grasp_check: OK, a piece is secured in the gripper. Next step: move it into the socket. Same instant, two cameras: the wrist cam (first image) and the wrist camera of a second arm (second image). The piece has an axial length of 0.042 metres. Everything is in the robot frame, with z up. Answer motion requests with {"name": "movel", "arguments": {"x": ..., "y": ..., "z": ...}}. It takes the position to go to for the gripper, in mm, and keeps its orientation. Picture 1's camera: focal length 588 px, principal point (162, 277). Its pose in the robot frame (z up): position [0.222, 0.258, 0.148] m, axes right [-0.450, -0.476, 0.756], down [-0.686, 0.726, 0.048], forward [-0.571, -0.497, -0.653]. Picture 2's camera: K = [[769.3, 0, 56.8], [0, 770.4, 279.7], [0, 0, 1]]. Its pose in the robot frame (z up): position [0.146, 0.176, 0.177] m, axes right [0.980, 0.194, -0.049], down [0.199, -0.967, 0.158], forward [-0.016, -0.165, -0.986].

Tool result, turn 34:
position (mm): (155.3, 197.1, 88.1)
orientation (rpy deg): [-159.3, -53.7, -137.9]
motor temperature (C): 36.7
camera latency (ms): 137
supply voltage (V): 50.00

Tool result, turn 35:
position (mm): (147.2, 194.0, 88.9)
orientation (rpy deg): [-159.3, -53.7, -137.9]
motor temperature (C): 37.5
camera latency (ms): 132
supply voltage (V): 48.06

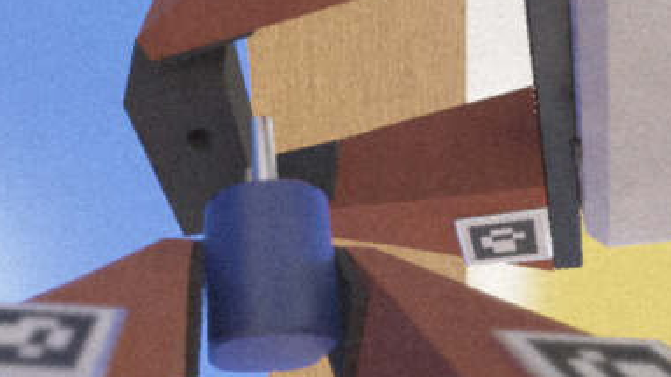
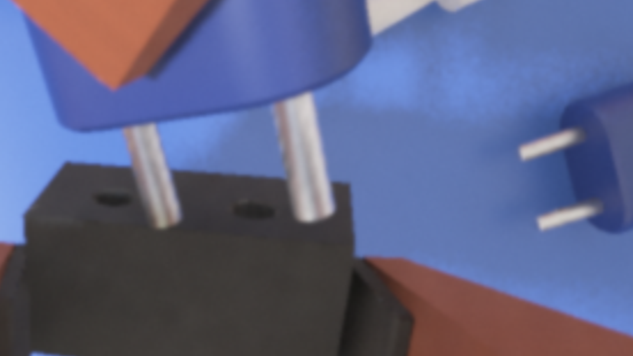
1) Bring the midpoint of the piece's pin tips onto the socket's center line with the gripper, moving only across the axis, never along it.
{"name": "movel", "arguments": {"x": 141.5, "y": 197.3, "z": 76.9}}
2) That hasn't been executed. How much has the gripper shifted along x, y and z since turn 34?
(-8.1, -3.1, 0.8)
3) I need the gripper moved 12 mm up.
{"name": "movel", "arguments": {"x": 147.2, "y": 194.0, "z": 100.9}}
